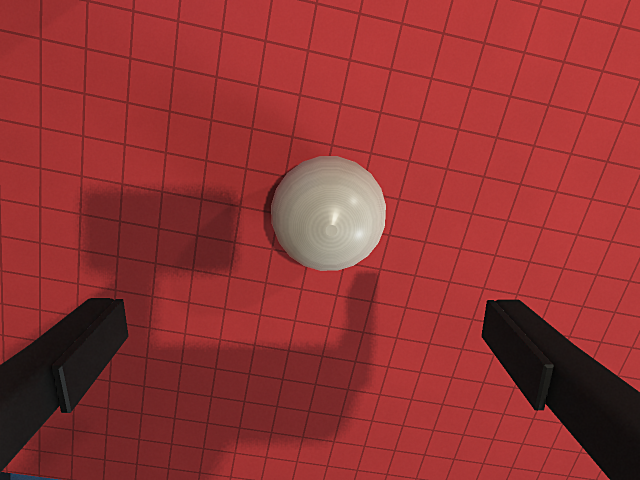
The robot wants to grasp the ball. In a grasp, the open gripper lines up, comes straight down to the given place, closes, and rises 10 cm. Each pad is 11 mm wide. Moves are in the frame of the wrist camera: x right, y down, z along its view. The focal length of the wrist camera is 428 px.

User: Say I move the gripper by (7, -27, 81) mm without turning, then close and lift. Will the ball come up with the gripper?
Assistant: No

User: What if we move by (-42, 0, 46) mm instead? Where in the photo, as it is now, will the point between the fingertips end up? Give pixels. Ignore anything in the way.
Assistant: (201, 295)

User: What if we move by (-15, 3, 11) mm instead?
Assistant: (258, 322)

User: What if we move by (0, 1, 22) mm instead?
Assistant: (309, 307)

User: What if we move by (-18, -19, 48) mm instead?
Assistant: (264, 246)
